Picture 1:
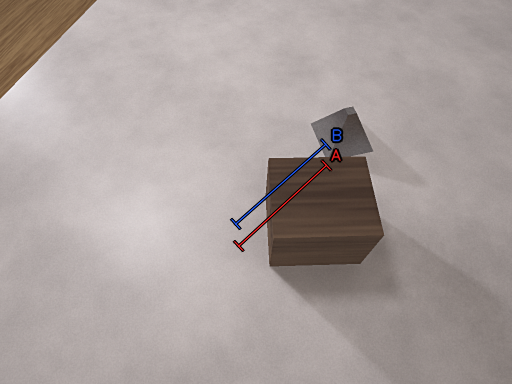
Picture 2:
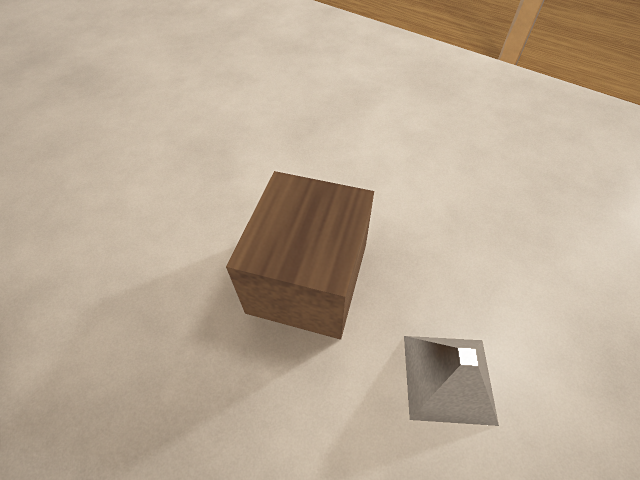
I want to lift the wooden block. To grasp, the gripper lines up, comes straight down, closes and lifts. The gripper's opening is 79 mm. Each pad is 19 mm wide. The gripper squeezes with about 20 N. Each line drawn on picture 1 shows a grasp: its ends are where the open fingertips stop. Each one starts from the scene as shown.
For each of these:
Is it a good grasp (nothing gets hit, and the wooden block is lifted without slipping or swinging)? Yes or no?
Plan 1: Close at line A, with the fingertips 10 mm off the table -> No
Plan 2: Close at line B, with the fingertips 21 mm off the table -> No
